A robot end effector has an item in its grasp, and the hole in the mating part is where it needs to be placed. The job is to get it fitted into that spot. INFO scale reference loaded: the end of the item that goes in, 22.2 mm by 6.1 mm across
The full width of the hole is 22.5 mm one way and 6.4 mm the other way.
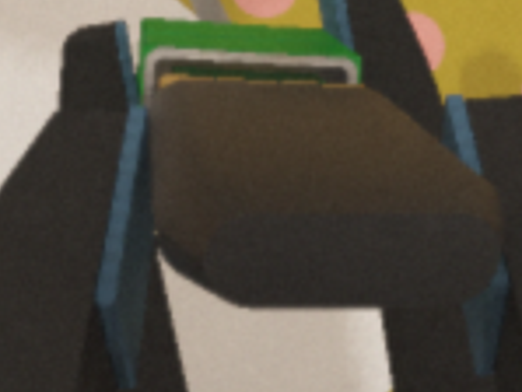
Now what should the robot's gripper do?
It's lined up and straight, so guide it straight in.
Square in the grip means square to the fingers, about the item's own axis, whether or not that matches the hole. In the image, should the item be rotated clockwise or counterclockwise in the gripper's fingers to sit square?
counterclockwise
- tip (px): (262, 107)
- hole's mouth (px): (251, 89)
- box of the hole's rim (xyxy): [151, 56, 349, 119]
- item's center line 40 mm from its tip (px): (339, 235)
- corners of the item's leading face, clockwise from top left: (159, 73), (366, 84), (361, 137), (155, 128)
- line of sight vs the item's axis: 15.1°
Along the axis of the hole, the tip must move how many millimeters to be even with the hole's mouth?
Can't tell exactly when looking along the axis: probably 4 to 16 mm. A look from the side would settle it.
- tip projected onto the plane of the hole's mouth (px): (251, 89)
